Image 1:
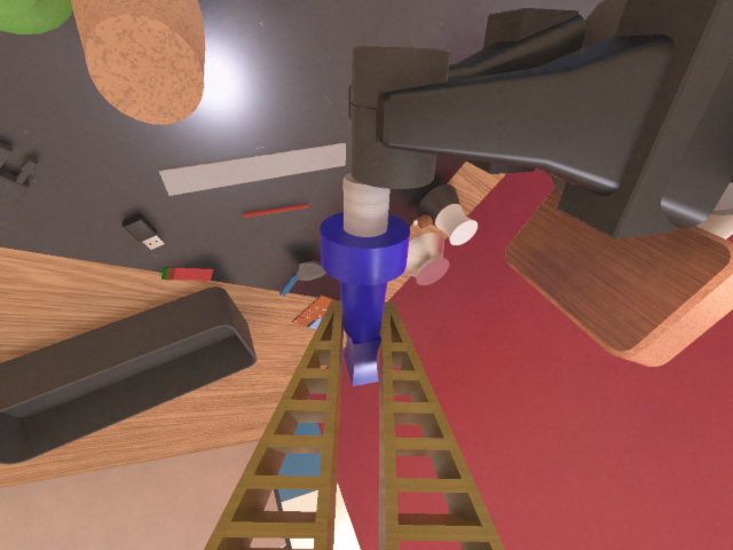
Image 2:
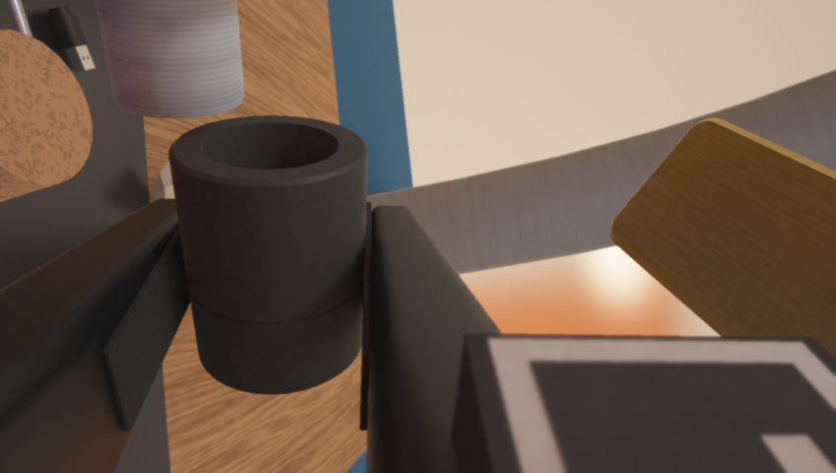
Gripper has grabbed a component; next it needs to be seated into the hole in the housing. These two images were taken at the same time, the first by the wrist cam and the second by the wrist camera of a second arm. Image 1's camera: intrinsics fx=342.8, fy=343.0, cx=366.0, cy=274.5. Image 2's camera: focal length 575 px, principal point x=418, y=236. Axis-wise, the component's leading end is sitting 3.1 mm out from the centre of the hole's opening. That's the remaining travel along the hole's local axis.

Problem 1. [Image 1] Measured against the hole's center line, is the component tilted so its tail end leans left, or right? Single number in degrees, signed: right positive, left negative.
0
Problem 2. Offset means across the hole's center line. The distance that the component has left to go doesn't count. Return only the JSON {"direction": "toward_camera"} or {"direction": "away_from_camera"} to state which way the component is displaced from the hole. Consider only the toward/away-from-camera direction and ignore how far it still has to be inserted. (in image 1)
{"direction": "away_from_camera"}
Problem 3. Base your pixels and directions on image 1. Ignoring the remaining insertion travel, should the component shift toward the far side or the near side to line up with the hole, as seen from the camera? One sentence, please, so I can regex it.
It should shift toward the near side.
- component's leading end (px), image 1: x=367, y=177
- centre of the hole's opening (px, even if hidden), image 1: x=392, y=176
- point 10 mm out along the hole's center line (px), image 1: x=389, y=214
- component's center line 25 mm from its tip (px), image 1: x=364, y=257
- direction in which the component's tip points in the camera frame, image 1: [0.03, -0.84, -0.54]
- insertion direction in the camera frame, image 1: [0.03, -0.84, -0.54]
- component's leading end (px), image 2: x=181, y=101
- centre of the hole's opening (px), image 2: x=271, y=143
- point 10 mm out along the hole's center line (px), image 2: x=265, y=46
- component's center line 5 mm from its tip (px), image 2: x=175, y=53
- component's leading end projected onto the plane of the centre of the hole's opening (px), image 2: x=185, y=128
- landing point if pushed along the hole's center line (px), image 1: x=367, y=166
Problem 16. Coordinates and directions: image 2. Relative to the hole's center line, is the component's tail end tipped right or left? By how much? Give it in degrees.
0°
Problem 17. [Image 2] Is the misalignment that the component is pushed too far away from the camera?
Yes
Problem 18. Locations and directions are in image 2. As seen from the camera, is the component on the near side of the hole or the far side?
far
